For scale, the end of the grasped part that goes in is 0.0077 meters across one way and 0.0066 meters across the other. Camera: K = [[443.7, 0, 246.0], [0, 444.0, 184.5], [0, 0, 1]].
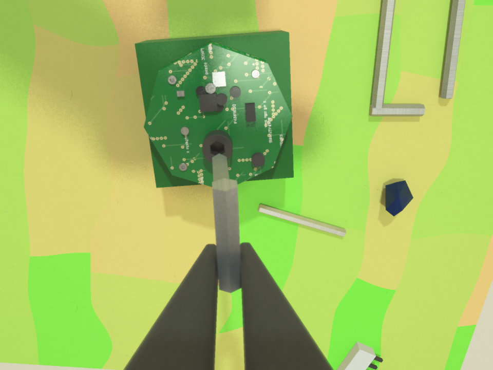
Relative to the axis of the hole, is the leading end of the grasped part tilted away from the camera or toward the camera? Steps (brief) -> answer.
Leading end at (219, 160)
50 mm back along its center line: (224, 215)
If it were straight, that would be at (216, 202)
The difference has a component of 11.9 px away from the camera
At about 2.54 px/mm, that's 11.9 / 2.54 = 4.7 mm
Its rear end leans asin(4.7 / 50) = 5° that way, so its leading end points toward the camera
So: toward
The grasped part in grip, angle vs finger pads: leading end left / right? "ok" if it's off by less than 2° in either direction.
left
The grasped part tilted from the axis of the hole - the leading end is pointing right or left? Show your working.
Leading end at (219, 160)
50 mm back along its center line: (224, 215)
If it were straight, that would be at (216, 202)
The difference has a component of 9.2 px right
At about 2.78 px/mm, that's 9.2 / 2.78 = 3.3 mm
Its rear end leans asin(3.3 / 50) = 4° that way, so its leading end points left
So: left
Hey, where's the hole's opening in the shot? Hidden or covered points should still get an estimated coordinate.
(217, 149)
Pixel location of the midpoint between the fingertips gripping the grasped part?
(228, 258)
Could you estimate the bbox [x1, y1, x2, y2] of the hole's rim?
[210, 142, 224, 156]
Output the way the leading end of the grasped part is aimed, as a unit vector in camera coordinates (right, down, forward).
[-0.09, -0.44, 0.89]
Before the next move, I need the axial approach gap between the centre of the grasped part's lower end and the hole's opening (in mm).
18.8 mm
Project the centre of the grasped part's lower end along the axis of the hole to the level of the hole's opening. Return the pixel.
(220, 149)
